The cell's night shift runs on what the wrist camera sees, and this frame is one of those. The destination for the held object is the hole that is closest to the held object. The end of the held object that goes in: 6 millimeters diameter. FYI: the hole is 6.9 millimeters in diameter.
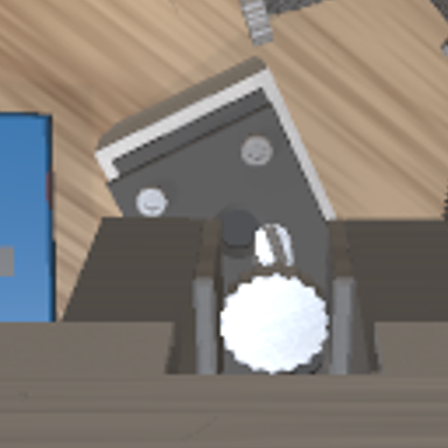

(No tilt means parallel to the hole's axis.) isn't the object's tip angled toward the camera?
yes
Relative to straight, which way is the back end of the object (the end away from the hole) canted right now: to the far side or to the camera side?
Far side
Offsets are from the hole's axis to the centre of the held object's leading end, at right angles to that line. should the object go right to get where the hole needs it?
no
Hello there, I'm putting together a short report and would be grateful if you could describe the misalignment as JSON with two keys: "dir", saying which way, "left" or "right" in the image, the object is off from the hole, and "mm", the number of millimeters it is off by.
{"dir": "right", "mm": 4.8}
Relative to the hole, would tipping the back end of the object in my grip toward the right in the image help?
Yes
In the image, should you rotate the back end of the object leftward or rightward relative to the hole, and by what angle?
Rightward, 6°
